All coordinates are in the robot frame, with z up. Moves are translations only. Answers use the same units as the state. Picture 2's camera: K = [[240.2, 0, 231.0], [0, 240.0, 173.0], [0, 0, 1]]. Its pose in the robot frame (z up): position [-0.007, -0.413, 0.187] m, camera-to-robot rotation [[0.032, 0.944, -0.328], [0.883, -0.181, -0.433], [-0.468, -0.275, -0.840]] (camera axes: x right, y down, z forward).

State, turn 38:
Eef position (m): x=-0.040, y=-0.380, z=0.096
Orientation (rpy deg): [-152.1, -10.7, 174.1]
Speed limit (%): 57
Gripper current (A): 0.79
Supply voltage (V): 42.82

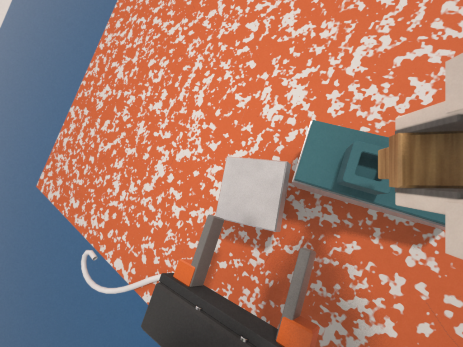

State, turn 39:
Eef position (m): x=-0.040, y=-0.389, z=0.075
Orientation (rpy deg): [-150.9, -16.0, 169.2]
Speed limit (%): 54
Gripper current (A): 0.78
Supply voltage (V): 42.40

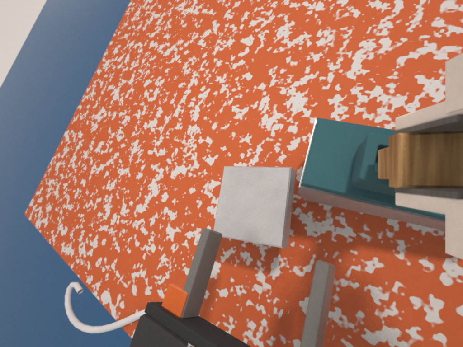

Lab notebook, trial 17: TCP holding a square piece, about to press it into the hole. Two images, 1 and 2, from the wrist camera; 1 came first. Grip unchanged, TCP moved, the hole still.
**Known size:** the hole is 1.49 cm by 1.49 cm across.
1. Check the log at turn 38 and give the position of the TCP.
x=-0.040, y=-0.380, z=0.096

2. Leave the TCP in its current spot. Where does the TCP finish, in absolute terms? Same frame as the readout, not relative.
x=-0.040, y=-0.389, z=0.075
